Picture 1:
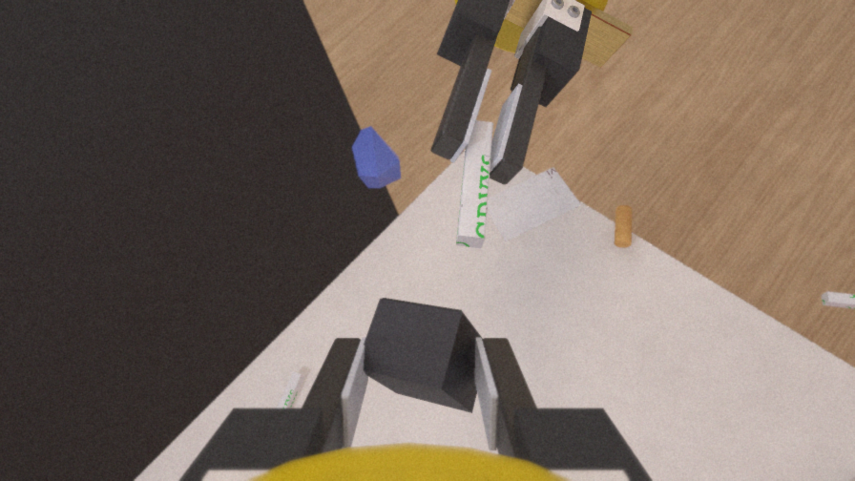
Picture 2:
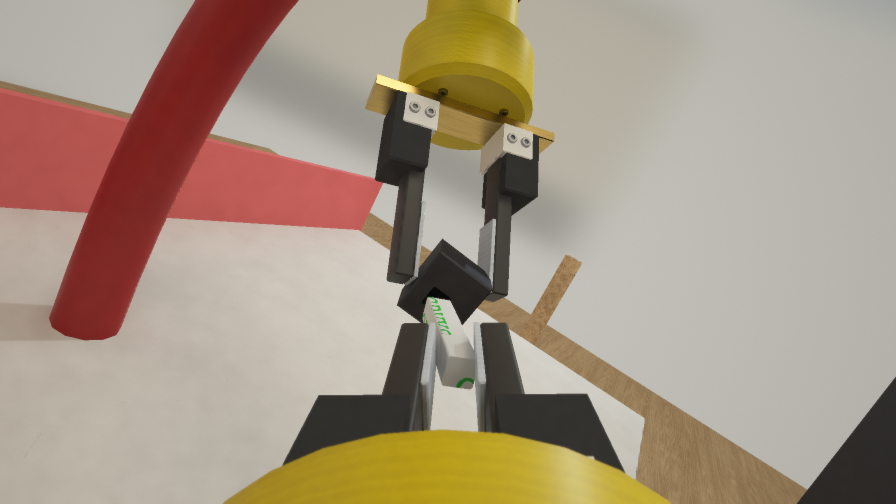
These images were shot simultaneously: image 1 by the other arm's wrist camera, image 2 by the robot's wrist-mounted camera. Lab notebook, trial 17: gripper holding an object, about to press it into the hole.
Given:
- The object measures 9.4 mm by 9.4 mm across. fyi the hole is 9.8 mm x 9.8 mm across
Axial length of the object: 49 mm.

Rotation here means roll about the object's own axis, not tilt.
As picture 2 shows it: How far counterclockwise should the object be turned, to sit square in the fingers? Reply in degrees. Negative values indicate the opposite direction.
14.8
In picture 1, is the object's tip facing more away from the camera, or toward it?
toward
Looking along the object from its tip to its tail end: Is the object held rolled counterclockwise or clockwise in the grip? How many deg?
counterclockwise, 14.8°
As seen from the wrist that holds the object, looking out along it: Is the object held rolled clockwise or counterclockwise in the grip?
clockwise
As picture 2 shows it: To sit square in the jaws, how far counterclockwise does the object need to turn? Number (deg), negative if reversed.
14.8
